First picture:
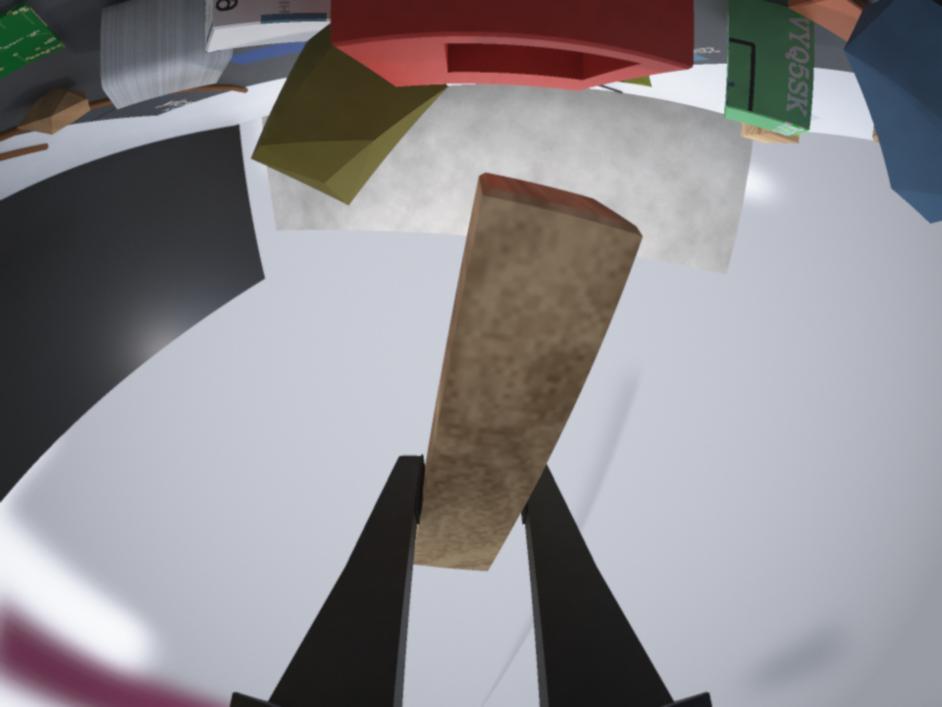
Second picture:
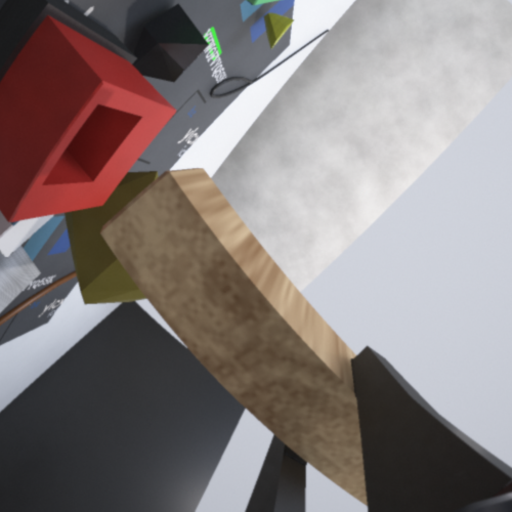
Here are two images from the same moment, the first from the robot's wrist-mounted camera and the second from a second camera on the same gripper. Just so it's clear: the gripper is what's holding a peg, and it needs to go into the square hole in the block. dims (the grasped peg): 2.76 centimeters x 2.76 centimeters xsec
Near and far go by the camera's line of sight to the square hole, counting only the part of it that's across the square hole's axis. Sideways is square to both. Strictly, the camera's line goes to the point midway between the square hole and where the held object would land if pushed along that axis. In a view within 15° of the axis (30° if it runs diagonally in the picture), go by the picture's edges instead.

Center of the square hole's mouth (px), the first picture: [529, 63]
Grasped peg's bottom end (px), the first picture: [552, 193]
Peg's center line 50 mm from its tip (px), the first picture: [495, 396]
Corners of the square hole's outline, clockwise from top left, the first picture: [443, 43], [641, 63], [582, 80], [447, 72]
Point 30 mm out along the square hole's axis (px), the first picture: [524, 211]
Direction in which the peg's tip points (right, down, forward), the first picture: [0.19, -0.82, -0.54]
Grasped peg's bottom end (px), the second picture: [152, 195]
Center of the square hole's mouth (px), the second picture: [94, 148]
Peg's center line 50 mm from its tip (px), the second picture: [259, 331]
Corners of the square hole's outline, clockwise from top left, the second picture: [98, 103], [142, 116], [93, 181], [41, 185]
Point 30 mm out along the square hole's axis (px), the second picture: [157, 216]
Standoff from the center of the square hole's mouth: 25.5 mm
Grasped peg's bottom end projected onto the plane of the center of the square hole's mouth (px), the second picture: [98, 136]
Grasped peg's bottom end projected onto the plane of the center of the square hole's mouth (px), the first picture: [558, 63]
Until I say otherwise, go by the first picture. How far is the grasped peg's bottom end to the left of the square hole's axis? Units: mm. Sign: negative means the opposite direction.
-5.2
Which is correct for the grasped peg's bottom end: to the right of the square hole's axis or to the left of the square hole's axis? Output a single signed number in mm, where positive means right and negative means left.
5.2
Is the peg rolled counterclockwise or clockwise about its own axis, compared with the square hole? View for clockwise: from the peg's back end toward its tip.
Counterclockwise
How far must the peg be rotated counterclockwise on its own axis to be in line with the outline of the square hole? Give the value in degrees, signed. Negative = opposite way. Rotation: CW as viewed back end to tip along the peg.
-2
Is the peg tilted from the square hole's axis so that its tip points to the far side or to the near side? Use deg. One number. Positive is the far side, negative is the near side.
2
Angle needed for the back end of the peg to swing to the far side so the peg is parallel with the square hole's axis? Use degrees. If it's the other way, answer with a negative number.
2
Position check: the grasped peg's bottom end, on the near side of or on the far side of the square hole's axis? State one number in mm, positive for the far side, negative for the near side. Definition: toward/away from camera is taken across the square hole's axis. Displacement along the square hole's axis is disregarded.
-1.8
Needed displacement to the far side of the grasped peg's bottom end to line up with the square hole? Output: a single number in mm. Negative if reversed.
1.8
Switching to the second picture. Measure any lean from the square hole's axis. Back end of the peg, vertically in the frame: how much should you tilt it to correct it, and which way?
10°, up
